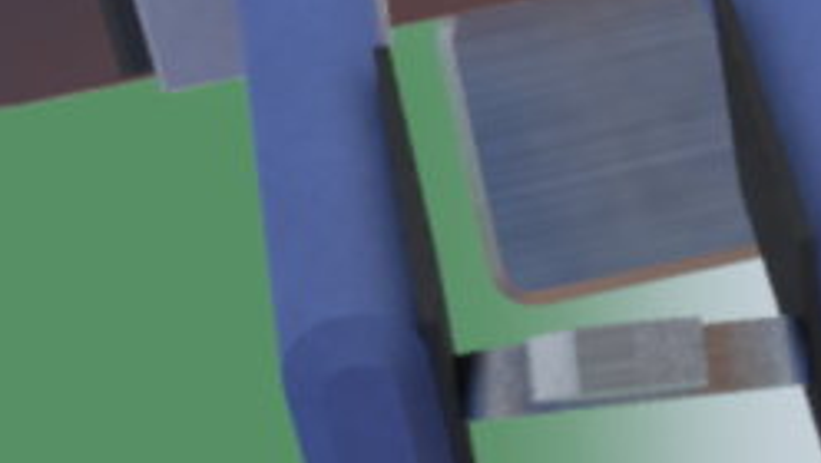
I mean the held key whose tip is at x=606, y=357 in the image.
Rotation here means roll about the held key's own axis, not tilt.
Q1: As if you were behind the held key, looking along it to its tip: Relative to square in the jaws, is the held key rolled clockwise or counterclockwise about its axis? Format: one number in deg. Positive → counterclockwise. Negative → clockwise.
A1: 6
